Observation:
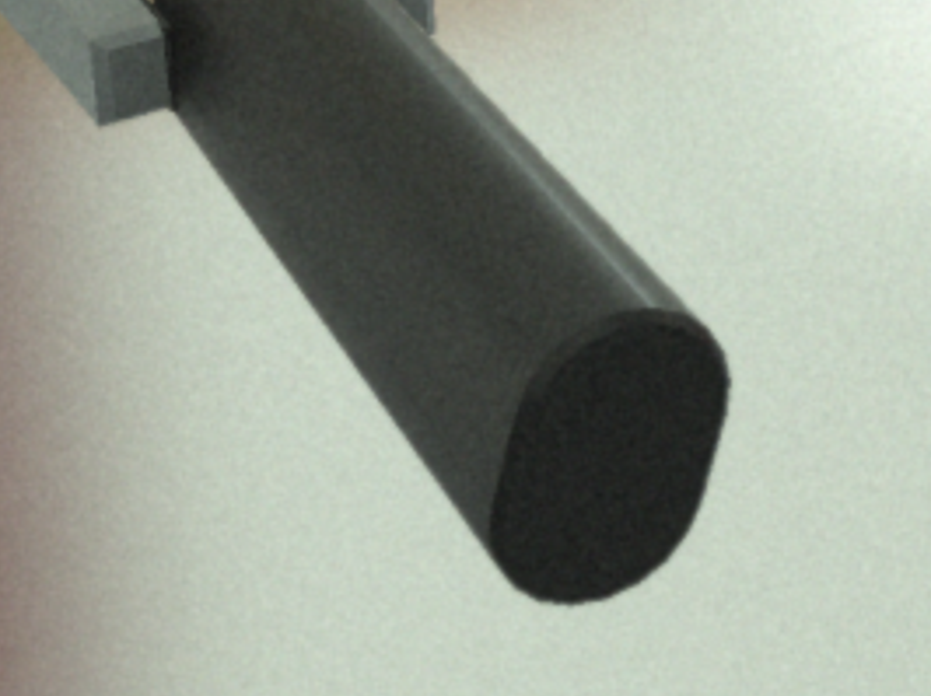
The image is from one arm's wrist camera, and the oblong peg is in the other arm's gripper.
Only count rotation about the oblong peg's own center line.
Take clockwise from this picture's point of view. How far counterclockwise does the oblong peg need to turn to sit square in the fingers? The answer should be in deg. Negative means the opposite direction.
18
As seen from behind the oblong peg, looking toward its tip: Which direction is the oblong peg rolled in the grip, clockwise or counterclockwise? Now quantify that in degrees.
18° counterclockwise
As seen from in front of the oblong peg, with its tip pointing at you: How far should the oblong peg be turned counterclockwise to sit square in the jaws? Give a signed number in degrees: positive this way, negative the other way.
18
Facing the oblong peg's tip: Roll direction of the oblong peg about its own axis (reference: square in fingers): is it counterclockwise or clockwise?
Clockwise
